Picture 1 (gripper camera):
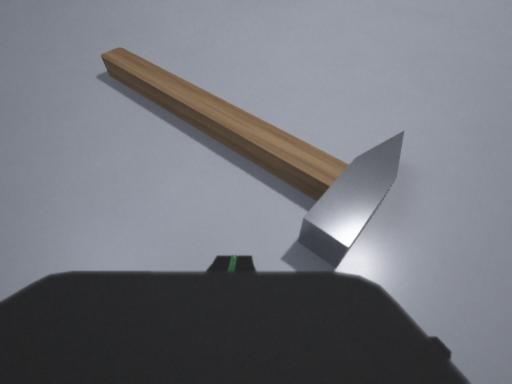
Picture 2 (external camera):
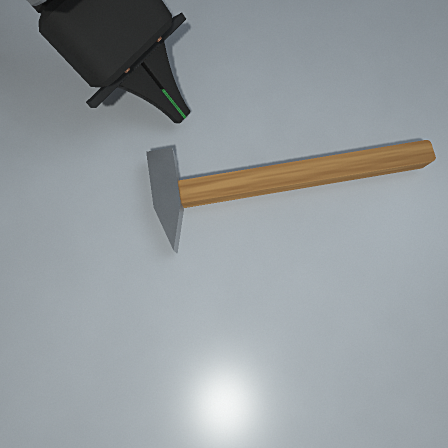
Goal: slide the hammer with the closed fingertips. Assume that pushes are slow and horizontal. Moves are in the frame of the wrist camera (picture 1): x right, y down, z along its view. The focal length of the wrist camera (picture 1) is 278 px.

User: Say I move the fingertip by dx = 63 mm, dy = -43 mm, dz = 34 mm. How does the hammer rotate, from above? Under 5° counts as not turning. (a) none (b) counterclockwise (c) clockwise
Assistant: b

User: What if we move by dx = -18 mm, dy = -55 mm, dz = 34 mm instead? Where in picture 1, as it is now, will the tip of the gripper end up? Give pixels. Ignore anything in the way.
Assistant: (207, 152)

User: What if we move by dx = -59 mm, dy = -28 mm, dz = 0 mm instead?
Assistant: (99, 204)
